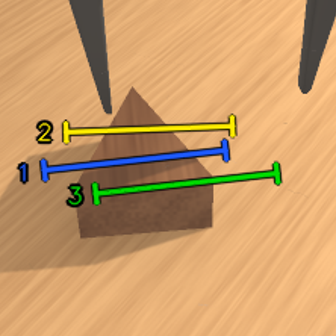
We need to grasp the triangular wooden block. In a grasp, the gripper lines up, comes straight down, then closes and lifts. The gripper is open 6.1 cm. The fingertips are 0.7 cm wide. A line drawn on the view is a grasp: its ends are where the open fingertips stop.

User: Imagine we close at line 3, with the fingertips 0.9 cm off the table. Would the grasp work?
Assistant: No
